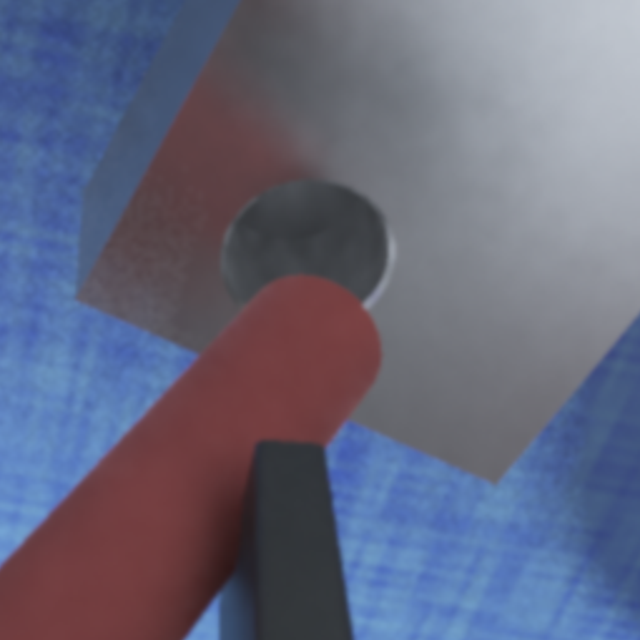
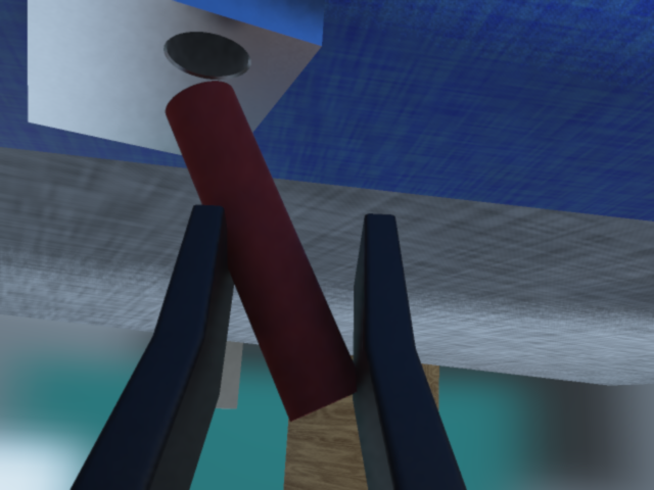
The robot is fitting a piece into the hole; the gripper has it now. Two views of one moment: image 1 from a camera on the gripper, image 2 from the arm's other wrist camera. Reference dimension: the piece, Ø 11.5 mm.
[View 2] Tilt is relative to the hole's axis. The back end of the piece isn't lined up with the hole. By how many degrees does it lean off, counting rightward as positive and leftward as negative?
+26°
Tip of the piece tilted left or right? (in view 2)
Left
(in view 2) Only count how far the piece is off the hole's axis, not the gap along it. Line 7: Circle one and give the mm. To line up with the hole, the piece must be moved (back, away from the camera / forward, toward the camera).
Back, away from the camera, 2 mm
